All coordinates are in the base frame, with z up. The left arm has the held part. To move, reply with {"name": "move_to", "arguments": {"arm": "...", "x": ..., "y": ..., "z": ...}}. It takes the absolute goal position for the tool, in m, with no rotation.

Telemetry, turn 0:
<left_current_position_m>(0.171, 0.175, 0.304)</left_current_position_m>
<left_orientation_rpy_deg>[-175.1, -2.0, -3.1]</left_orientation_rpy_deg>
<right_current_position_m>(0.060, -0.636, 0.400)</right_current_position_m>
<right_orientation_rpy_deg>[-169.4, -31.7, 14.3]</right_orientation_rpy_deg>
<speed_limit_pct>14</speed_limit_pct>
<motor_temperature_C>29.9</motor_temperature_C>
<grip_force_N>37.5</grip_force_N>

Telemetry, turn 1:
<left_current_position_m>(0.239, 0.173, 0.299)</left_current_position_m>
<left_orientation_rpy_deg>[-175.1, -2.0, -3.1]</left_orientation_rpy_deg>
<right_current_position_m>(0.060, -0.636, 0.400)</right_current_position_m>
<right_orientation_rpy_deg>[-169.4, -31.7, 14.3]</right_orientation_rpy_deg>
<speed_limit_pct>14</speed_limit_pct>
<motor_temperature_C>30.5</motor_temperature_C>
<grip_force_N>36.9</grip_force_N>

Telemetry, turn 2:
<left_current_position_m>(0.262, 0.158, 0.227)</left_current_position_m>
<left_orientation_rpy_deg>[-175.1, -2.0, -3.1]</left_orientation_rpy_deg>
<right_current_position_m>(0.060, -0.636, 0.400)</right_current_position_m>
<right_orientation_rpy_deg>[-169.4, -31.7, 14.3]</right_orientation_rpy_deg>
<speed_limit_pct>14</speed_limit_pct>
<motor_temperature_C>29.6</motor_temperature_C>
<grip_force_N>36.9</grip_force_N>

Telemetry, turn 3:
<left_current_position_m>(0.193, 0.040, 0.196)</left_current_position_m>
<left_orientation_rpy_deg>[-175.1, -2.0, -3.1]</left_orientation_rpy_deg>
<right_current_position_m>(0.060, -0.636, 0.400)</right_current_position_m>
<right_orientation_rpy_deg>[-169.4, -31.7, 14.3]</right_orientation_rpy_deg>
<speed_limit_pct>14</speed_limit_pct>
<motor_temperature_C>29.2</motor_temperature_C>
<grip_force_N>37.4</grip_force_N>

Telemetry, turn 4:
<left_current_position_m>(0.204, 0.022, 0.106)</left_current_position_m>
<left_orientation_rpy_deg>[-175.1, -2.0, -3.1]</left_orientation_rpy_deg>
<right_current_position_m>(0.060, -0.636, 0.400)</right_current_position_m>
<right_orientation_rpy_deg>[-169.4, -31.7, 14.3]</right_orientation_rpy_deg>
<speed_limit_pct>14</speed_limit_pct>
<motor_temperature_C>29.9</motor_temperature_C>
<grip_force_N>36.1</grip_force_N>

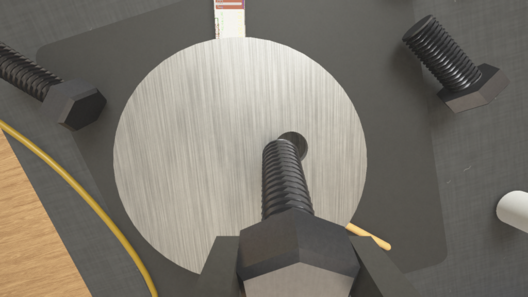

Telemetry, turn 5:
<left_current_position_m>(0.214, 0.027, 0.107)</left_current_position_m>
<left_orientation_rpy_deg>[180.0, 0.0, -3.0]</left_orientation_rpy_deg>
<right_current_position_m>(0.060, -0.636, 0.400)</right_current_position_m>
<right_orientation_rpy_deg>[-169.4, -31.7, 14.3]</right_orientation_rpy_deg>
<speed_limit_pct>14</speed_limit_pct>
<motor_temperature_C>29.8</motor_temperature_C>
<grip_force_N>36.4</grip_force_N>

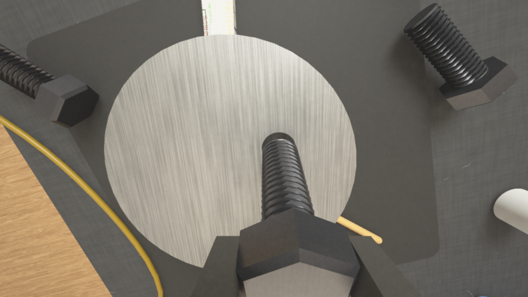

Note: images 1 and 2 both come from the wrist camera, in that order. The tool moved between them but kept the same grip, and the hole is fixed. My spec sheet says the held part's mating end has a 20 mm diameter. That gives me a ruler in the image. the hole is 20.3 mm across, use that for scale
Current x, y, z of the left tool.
(0.214, 0.027, 0.107)
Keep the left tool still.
{"name": "move_to", "arguments": {"arm": "left", "x": 0.214, "y": 0.027, "z": 0.107}}
